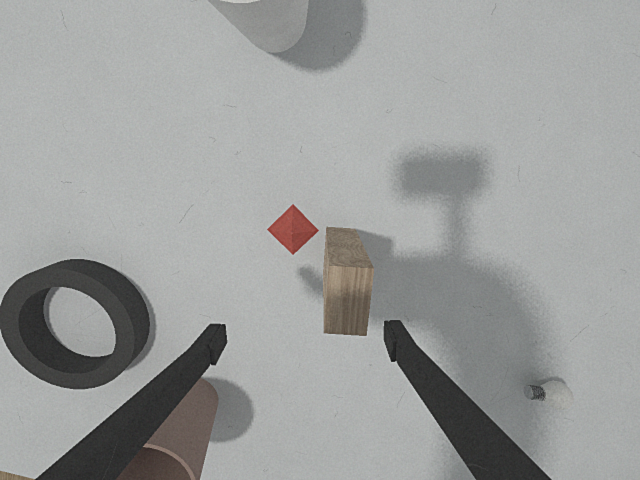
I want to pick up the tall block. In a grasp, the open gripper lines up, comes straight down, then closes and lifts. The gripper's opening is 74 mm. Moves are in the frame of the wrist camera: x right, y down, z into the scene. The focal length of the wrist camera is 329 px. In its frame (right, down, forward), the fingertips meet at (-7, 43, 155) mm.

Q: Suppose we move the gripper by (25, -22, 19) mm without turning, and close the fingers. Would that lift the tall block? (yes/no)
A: yes

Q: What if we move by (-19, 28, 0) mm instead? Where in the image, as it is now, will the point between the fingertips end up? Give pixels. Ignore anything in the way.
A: (264, 390)

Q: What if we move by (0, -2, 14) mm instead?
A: (306, 319)

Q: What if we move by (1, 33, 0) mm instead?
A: (307, 401)

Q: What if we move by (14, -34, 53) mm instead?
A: (331, 254)

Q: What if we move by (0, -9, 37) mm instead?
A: (307, 299)

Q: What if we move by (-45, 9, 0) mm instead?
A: (208, 349)

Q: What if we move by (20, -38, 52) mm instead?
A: (340, 247)
